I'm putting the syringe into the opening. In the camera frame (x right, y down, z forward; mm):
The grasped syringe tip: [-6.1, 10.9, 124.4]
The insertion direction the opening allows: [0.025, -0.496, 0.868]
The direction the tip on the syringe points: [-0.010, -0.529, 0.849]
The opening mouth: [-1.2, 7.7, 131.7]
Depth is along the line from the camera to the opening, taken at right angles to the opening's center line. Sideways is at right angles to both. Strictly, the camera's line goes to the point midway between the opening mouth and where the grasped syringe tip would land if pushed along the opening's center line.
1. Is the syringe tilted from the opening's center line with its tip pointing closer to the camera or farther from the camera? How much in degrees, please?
2 degrees closer
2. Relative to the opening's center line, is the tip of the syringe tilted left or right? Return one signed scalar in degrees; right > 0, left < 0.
-2
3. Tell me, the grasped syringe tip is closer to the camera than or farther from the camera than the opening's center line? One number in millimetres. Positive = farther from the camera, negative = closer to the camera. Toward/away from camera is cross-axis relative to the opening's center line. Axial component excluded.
0
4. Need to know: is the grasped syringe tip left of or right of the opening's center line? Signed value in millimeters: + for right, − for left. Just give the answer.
-5
